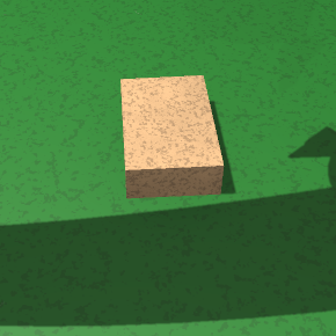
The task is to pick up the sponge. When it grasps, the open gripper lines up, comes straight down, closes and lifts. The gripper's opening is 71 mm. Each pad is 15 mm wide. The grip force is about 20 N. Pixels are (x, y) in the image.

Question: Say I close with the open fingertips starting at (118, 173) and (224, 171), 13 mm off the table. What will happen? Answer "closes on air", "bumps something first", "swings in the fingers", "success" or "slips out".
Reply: success
